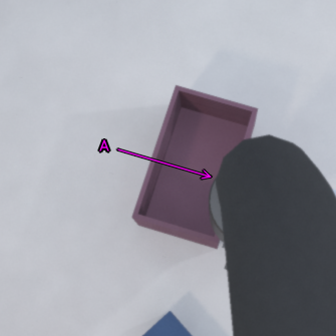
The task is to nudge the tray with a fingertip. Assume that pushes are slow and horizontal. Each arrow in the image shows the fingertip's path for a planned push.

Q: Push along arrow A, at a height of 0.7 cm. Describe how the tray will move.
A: It slides along with almost no turn.
